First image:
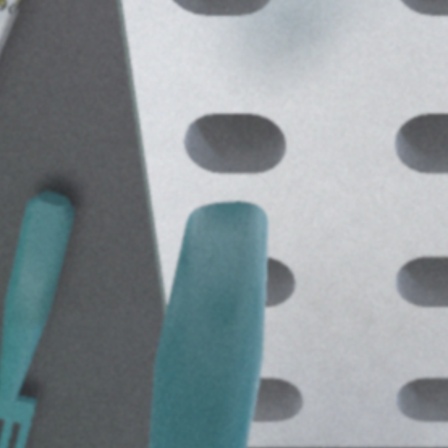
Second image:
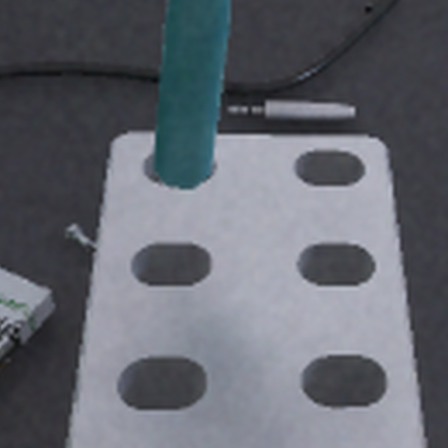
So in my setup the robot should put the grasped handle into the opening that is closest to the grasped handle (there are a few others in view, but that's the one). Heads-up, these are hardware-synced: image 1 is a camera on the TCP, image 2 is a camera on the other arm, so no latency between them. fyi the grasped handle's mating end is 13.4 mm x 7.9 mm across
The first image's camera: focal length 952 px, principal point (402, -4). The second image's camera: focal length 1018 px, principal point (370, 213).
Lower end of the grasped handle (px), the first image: (228, 214)
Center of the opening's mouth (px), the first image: (235, 144)
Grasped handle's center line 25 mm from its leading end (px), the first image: (218, 293)
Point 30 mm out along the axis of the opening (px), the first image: (206, 250)
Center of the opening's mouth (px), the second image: (171, 264)
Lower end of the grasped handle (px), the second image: (180, 183)
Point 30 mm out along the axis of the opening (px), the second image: (165, 176)
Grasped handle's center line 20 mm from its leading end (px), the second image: (188, 106)
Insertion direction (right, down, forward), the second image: [-0.09, 0.69, 0.72]
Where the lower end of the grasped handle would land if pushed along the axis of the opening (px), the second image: (185, 254)
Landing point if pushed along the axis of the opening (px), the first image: (249, 130)
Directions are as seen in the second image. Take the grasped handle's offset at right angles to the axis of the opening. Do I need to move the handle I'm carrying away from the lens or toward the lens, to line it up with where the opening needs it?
I need to move it toward the lens.
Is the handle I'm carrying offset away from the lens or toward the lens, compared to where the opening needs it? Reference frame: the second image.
It's offset away from the lens.
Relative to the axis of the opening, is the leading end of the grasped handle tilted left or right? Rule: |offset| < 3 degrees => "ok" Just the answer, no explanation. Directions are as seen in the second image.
Left
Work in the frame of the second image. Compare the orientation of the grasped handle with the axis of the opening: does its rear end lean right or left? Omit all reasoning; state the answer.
Right
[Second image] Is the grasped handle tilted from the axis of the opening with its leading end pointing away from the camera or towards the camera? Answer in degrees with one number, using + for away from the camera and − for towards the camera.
-12.5
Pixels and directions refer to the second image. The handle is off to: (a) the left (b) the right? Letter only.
b
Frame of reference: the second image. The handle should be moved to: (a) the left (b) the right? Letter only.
a
